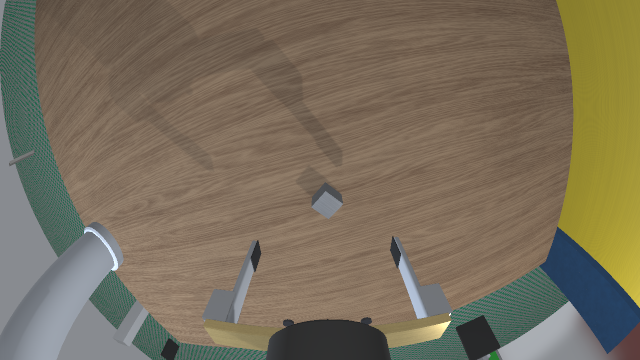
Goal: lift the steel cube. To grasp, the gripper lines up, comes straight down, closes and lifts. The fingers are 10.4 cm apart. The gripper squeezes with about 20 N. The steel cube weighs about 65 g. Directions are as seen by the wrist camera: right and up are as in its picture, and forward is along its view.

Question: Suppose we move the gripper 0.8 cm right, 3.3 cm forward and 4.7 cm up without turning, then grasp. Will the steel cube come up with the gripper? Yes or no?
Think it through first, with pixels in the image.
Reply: Open fingertips: (275, 187) and (389, 183)
Their height above the table: 1.1 cm
Way in: clear.
The fingers overlap it by 0.9 cm from their tips.
They meet a corner or a slope.
That's too steep for friction to hold.
Answer: No
